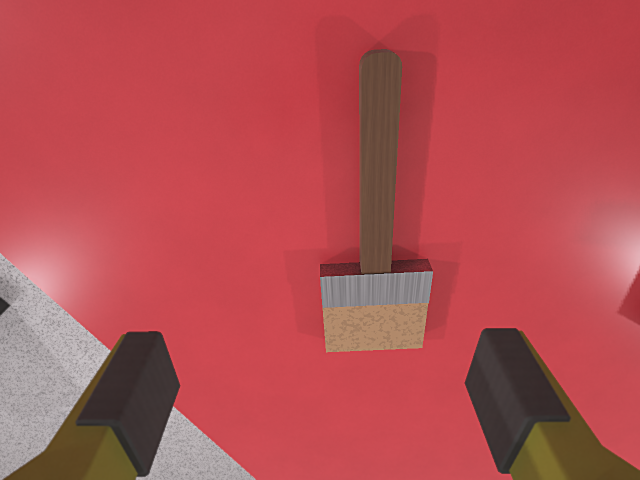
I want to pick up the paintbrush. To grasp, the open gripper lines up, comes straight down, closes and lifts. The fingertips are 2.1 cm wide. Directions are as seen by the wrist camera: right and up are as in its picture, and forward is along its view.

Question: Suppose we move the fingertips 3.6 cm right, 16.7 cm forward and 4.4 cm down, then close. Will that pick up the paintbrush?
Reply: Yes.

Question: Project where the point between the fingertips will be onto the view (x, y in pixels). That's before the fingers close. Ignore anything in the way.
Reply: [369, 344]

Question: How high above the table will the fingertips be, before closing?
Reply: 0.6 cm

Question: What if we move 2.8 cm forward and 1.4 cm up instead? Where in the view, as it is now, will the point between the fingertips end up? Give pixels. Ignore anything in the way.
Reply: [321, 294]

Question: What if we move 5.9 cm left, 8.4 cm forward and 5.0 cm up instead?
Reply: [205, 207]

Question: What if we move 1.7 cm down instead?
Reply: [322, 417]

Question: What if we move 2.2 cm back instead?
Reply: [321, 389]
